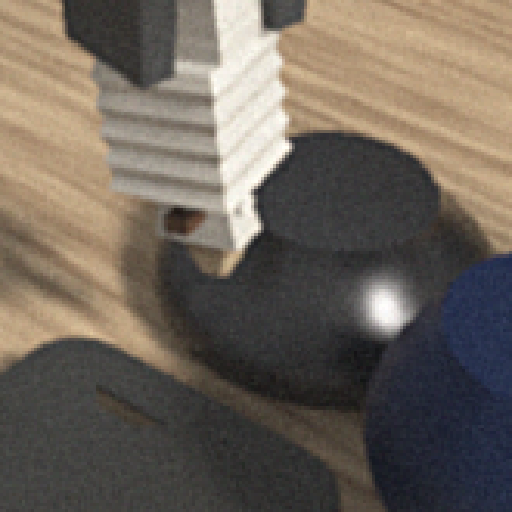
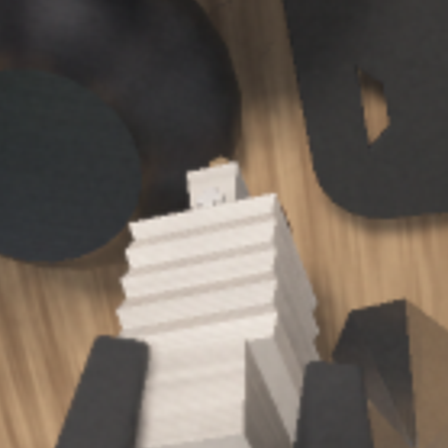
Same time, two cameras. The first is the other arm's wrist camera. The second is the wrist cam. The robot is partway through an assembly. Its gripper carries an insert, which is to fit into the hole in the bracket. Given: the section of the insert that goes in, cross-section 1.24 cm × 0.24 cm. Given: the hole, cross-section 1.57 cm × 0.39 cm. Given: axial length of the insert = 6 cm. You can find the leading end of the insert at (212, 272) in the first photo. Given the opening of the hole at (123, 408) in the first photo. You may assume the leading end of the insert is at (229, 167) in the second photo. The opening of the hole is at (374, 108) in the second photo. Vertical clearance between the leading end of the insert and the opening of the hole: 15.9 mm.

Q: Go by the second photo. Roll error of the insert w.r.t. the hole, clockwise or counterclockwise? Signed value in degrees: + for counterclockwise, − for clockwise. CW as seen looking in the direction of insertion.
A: 6
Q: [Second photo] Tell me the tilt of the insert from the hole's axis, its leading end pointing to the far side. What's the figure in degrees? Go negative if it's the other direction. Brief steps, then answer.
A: Leading end at (229, 167)
50 mm back along its center line: (219, 424)
If it were straight, that would be at (199, 370)
The difference has a component of 58.7 px to the far side
At about 6.25 px/mm, that's 58.7 / 6.25 = 9.4 mm
Its back end leans asin(9.4 / 50) = 11° that way, so its leading end points to the near side
Answer: -11
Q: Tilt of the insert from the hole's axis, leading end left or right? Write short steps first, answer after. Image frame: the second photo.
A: Leading end at (229, 167)
50 mm back along its center line: (219, 424)
If it were straight, that would be at (199, 370)
The difference has a component of 18.0 px right
At about 8.0 px/mm, that's 18.0 / 8.0 = 2.2 mm
Its back end leans asin(2.2 / 50) = 3° that way, so its leading end points left
Answer: left
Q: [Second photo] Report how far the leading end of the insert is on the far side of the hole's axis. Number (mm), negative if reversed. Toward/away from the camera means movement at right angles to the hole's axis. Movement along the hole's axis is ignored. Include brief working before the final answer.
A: The second photo: leading end at (229, 167), hole at (374, 108)
The first photo: leading end at (212, 272), hole at (123, 408)
Let g be the gap along the axis, d the offset away from the second photo's camera, and s the offset to the right in the second photo
s ≈ -24.2 mm
In the second photo it looks 7.3 mm out along the axis: 0.45 g + 0.88 d + 0.13 s = 7.3
In the first photo it looks 24.9 mm out along the axis: 0.7 g + 0.52 d - 0.5 s = 24.9
Solving: g = 15.3 mm, d = 4.1 mm
Answer: 4.1
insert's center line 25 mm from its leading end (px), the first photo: (197, 153)
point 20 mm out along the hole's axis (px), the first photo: (126, 326)
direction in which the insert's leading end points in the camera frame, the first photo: [0.21, 0.80, 0.56]
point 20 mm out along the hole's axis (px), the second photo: (381, 165)
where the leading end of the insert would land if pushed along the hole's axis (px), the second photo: (235, 123)
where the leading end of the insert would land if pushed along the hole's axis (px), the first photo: (207, 337)
